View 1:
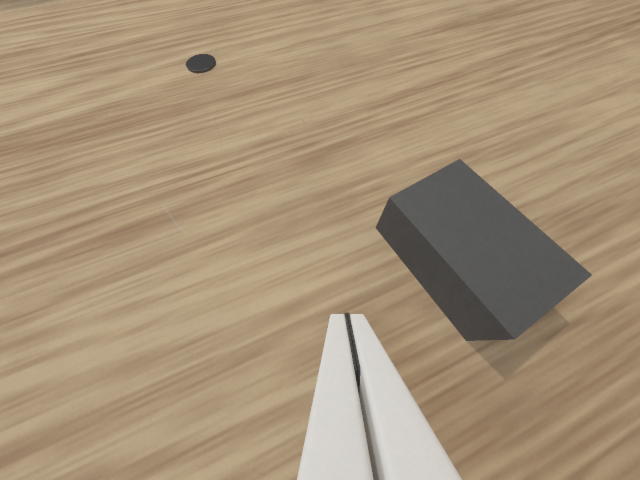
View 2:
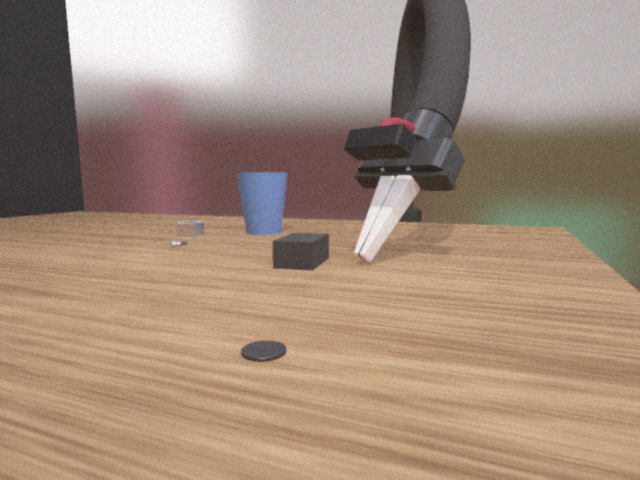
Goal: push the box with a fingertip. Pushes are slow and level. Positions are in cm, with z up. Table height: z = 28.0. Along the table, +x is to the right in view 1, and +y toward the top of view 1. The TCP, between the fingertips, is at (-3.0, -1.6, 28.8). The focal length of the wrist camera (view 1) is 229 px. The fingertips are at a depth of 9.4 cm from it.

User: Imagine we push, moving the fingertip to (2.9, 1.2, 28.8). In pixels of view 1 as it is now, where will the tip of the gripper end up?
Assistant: (473, 262)

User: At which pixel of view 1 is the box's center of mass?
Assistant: (462, 246)

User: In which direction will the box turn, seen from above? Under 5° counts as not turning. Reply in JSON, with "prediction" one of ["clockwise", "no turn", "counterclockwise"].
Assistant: {"prediction": "counterclockwise"}
